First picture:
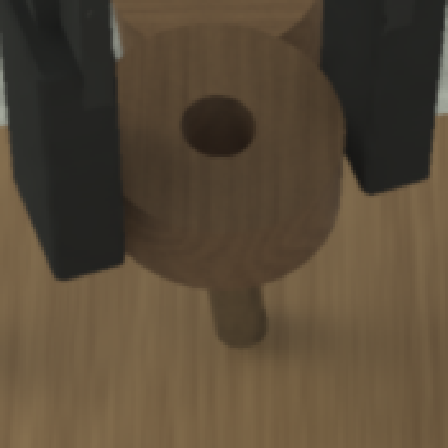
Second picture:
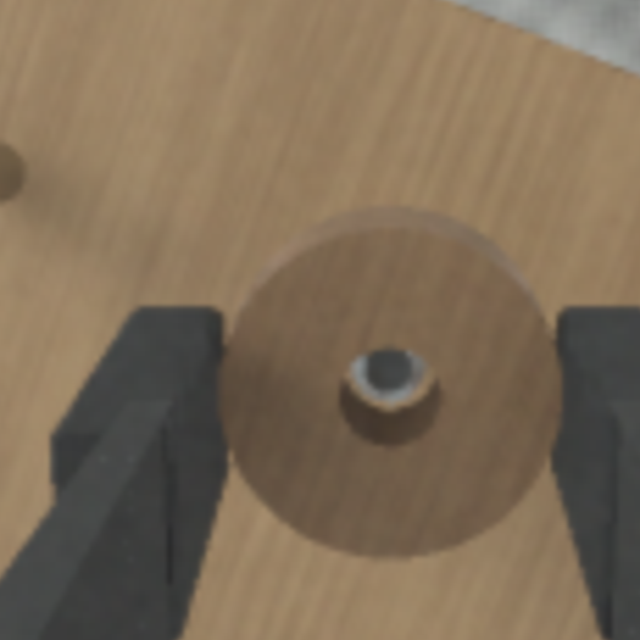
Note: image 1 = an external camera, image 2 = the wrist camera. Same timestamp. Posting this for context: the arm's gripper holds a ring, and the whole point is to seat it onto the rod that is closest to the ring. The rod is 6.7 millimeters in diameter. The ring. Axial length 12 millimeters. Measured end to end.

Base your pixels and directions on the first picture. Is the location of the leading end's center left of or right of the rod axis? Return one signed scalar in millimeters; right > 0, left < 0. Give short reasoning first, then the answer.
Leading end at (218, 187), rod at (219, 204)
Gap along the axis ≈ 2.0 mm
Pushed straight on, it lands at (220, 198)
Its miss has a component of 1.8 px right
Scale that way ≈ 8.51 px/mm
Offset = 1.8 / 8.51 = 0.2 mm
=> 0.2
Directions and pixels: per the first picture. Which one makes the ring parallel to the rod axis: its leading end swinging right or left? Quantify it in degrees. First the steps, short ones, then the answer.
Leading end at (218, 187)
10 mm back along its center line: (218, 136)
If it were straight, that would be at (208, 131)
The difference has a component of 8.9 px right
At about 8.77 px/mm, that's 8.9 / 8.77 = 1.0 mm
Its rear end leans asin(1.0 / 10) = 6° that way, so its leading end points left
=> 6 degrees right
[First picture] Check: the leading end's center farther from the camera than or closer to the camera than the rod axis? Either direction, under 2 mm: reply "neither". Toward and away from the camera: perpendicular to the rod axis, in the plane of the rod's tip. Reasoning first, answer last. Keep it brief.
Leading end at (218, 187), rod at (219, 204)
Gap along the axis ≈ 2.0 mm
Pushed straight on, it lands at (220, 198)
Its miss has a component of 6.0 px farther from the camera
Scale that way ≈ 6.78 px/mm
Offset = 6.0 / 6.78 = 0.9 mm
=> neither
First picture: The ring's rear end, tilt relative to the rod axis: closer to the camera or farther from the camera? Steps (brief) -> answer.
If it were straight, the ring would be seen about 39° from end-on
It's seen about 35° from end-on
Its rear end leans 39 - 35 = 4° closer to the camera, so its leading end points farther from the camera
=> Closer
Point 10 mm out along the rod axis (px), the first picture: (210, 149)
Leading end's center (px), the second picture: (390, 362)
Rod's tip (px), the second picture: (387, 368)
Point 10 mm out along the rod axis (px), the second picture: (378, 385)
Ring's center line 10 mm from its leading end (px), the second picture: (390, 392)
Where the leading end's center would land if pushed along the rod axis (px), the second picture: (392, 359)
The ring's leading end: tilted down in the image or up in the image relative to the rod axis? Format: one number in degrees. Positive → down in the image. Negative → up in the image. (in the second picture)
-6
